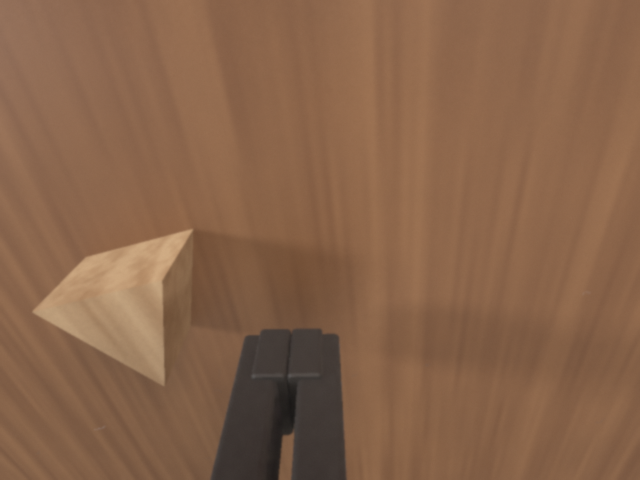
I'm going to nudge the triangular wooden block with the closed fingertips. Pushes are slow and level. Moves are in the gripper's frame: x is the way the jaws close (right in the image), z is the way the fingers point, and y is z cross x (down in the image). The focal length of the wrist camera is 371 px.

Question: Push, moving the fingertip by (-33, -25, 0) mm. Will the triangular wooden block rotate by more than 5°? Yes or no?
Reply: Yes

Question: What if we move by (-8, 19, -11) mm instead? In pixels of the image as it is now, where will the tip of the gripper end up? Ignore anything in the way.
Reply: (268, 436)
